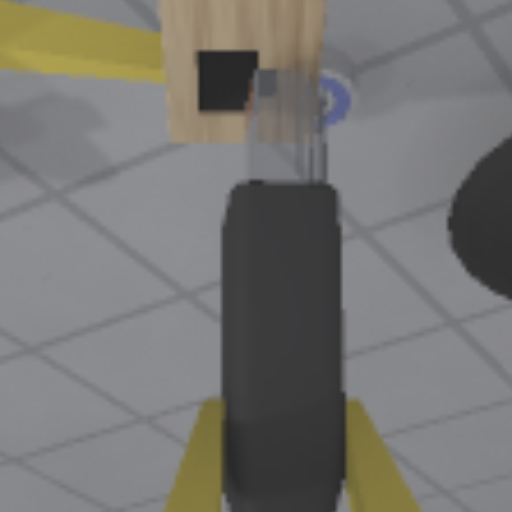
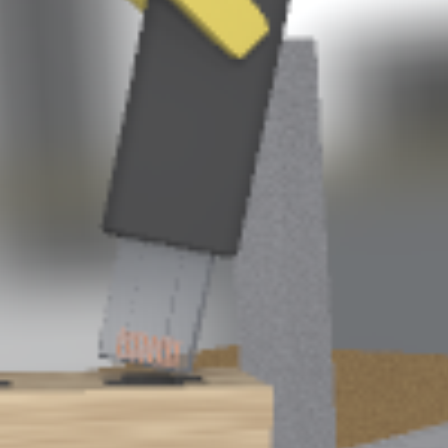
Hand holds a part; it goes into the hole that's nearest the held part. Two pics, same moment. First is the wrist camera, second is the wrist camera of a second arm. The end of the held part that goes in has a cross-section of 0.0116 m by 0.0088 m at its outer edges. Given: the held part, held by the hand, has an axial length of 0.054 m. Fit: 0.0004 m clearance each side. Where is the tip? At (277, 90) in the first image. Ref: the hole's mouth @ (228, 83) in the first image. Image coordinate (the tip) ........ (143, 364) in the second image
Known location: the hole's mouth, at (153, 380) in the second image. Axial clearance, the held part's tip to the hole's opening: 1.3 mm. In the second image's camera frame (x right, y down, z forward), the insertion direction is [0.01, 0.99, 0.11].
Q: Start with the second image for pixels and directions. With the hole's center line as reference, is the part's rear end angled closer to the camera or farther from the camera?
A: farther
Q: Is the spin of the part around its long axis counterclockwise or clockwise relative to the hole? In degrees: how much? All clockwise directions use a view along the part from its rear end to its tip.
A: 5 degrees clockwise
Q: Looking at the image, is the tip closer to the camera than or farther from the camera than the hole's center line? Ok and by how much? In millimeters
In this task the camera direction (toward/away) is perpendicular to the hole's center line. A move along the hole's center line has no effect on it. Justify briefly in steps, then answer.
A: The second image: tip at (143, 364), hole at (153, 380)
The first image: tip at (277, 90), hole at (228, 83)
Let g be the gap along the axis, d the offset away from the second image's camera, and s the offset to the right in the second image
s ≈ -1.3 mm
In the second image it looks 2.1 mm out along the axis: 0.99 g + 0.13 d = 2.1
In the first image it looks 6.0 mm across the axis (right is positive): 0.99 d - 0.14 s = 6.0
Solving: g = 1.3 mm, d = 5.9 mm
Answer: 5.9 mm farther
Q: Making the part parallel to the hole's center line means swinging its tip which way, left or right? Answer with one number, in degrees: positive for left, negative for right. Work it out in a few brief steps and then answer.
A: Tip at (143, 364)
30 mm back along its center line: (191, 125)
If it were straight, that would be at (142, 120)
The difference has a component of 49.3 px right
At about 8.18 px/mm, that's 49.3 / 8.18 = 6.0 mm
Its rear end leans asin(6.0 / 30) = 12° that way, so its tip points left
Answer: -12
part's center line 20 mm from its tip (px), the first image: (279, 245)
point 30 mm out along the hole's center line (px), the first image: (228, 299)
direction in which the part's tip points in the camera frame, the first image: [-0.02, -0.96, 0.27]
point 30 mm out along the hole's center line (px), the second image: (153, 128)
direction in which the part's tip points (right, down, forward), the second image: [-0.19, 0.98, 0.09]
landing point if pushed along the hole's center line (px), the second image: (143, 374)
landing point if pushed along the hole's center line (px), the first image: (277, 81)
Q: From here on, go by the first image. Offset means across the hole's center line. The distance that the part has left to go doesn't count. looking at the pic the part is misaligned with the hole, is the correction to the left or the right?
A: to the left
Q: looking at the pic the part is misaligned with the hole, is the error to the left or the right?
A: to the right
